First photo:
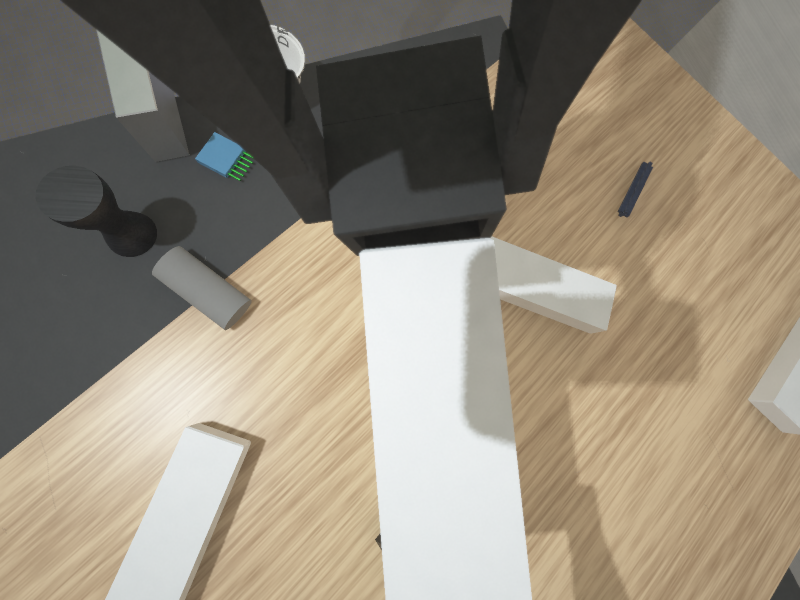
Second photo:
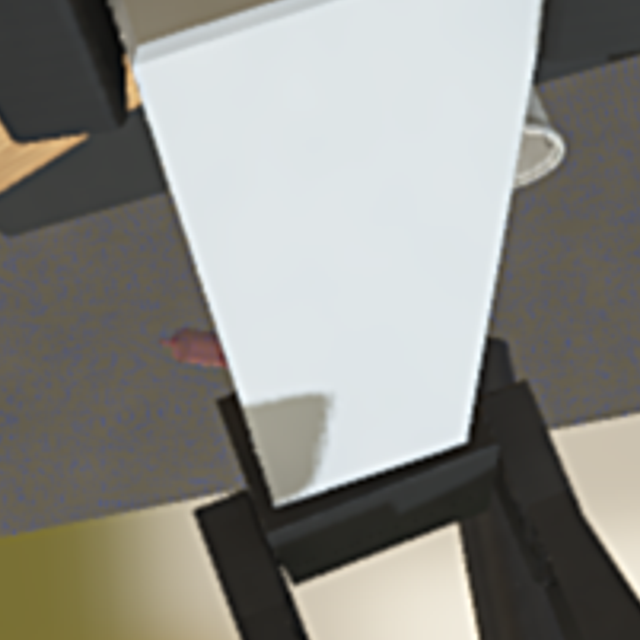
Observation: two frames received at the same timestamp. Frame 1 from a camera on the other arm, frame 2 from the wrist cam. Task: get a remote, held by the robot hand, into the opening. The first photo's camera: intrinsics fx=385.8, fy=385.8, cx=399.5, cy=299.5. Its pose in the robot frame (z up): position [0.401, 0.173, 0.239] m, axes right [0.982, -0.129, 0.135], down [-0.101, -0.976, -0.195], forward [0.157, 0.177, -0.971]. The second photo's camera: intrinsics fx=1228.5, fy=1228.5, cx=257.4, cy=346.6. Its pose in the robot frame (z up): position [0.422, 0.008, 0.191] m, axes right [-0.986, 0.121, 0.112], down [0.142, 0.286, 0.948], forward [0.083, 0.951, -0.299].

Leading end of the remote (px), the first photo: (425, 250)
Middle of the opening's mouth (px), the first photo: (421, 237)
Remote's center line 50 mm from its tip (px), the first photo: (443, 450)
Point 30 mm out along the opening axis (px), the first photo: (435, 350)
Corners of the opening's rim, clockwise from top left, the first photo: (352, 237), (488, 218), (480, 236), (366, 252)
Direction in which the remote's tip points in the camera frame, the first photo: [-0.08, -0.99, 0.09]
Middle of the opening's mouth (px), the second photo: (353, 421)
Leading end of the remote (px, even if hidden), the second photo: (353, 428)
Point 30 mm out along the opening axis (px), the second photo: (341, 356)
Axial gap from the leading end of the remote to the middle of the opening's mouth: 4 mm
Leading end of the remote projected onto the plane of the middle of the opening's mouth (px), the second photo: (354, 436)
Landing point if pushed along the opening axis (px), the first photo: (423, 234)
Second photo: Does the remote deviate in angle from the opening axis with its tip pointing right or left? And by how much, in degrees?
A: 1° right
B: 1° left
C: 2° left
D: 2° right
C
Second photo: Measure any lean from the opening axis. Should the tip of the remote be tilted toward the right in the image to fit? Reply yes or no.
yes
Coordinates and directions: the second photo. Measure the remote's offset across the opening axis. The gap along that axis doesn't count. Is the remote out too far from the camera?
No
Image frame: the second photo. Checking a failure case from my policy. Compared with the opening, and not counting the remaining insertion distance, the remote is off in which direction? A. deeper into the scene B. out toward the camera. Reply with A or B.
B
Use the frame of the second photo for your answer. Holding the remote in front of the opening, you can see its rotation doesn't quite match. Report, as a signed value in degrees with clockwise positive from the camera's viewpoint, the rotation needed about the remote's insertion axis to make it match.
-2 degrees
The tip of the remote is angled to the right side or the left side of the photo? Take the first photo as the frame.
It is angled to the right side.
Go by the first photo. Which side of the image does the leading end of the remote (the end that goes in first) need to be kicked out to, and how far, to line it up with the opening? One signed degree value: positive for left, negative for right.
2°
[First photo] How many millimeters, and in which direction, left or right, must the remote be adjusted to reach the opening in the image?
1 mm, left
